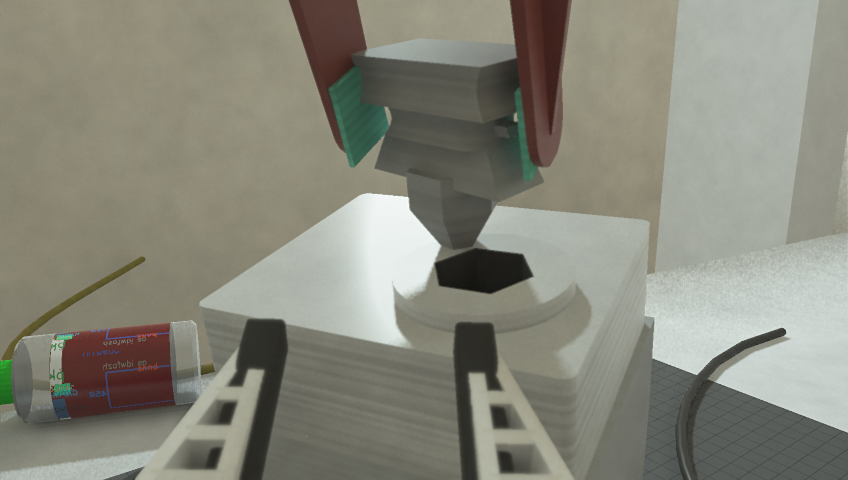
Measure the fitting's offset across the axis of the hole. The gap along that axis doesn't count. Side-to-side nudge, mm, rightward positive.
6.2 mm
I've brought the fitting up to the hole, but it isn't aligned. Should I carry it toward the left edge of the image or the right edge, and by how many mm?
The right edge, 6.2 mm
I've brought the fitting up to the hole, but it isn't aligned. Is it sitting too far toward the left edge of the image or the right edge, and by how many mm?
The left edge, 6.2 mm
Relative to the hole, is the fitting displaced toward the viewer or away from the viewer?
Away from the viewer
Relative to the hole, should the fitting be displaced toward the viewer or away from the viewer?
Toward the viewer
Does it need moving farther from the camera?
No.
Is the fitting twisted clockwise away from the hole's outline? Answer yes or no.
Yes
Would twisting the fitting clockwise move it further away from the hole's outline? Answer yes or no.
Yes
